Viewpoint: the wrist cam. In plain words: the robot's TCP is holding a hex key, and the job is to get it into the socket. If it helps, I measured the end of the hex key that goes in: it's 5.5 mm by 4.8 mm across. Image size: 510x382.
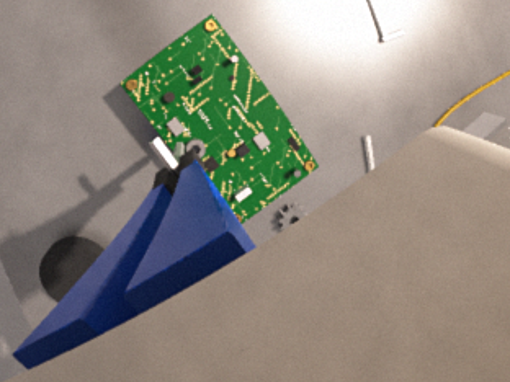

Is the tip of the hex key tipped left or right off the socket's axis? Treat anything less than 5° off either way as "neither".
neither
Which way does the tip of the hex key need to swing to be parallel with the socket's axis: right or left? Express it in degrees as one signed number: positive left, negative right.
+2
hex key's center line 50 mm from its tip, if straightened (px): (181, 165)
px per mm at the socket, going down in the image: 1.7
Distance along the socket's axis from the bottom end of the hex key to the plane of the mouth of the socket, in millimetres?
Unclear when looking along the axis: about 0 to 19 mm. A side view would settle it.
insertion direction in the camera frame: [-0.05, -0.24, 0.97]
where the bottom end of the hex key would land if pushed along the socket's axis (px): (179, 145)
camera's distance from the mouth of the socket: 21.6 cm
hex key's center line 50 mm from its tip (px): (176, 172)
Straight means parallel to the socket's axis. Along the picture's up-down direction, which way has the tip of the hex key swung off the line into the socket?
Upward
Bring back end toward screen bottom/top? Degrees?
Toward screen top, 3°
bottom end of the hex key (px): (179, 146)
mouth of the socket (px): (195, 149)
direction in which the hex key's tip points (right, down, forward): [0.00, -0.29, 0.96]
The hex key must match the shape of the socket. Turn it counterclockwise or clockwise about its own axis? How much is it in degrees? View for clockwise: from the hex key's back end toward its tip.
Hard to tell from this view: somewhere between 25° clockwise and 16° counterclockwise. I'd look again from closer, or from another side.
